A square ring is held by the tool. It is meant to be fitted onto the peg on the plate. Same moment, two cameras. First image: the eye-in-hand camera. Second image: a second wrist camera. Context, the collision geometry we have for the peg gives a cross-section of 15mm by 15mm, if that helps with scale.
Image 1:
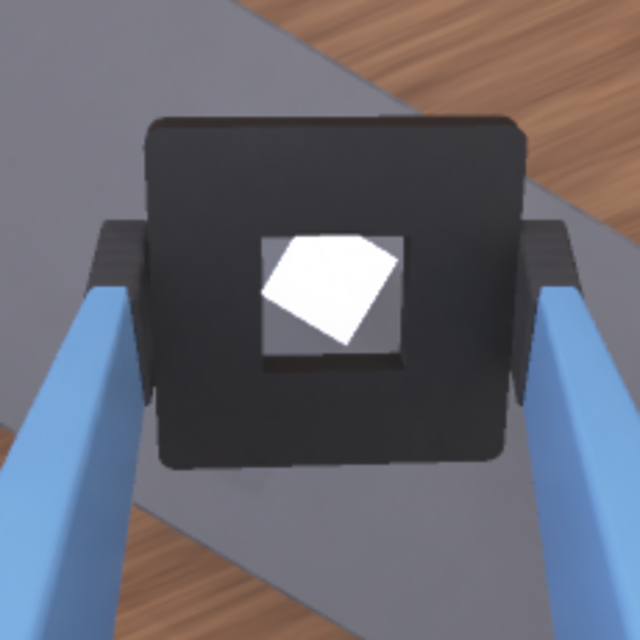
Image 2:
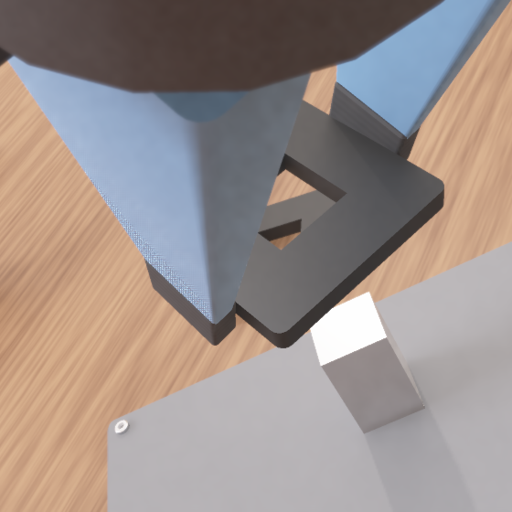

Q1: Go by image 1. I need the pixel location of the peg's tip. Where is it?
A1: (329, 276)
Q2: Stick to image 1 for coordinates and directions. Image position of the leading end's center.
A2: (332, 289)
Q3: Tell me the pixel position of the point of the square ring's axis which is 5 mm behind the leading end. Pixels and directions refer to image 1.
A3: (335, 305)
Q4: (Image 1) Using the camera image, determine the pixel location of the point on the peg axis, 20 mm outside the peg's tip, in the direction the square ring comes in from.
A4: (328, 279)
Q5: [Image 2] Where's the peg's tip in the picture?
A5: (345, 328)
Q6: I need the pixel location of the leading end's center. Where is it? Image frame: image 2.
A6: (285, 216)
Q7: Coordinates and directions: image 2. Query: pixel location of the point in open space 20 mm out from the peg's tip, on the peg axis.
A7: (308, 264)
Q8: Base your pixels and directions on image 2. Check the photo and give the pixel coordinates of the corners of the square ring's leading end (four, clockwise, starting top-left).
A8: (132, 228), (286, 106), (448, 203), (283, 353)
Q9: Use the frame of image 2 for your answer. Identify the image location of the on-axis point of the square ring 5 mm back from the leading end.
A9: (281, 199)
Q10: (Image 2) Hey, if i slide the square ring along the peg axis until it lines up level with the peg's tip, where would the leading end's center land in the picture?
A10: (349, 328)
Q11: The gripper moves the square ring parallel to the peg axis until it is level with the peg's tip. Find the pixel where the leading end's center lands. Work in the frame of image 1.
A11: (332, 283)
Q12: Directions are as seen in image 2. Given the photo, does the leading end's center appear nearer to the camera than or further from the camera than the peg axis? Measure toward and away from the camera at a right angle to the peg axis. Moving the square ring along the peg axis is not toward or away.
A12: Nearer
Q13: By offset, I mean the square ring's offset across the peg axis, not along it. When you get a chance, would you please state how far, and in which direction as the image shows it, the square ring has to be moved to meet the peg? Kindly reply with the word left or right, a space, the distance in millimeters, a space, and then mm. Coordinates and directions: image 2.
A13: left 1 mm
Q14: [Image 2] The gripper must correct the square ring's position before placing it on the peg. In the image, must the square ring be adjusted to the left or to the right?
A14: To the left
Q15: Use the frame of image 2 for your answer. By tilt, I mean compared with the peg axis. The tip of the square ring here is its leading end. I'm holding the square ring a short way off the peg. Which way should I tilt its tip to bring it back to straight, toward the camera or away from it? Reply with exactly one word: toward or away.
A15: toward
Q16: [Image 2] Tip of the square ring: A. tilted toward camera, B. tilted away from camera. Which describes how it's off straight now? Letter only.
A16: B
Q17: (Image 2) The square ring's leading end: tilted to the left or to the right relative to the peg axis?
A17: Left
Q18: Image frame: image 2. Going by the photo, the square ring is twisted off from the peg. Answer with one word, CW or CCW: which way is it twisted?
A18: CCW
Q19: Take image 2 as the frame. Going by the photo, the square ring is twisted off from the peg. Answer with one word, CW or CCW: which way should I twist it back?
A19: CW
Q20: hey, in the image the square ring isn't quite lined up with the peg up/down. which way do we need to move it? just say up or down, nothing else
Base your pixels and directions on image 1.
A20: up
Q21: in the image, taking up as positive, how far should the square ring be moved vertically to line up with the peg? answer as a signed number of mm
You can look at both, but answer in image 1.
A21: +1 mm
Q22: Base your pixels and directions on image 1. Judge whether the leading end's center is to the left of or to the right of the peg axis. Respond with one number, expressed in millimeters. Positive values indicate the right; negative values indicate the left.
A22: 0
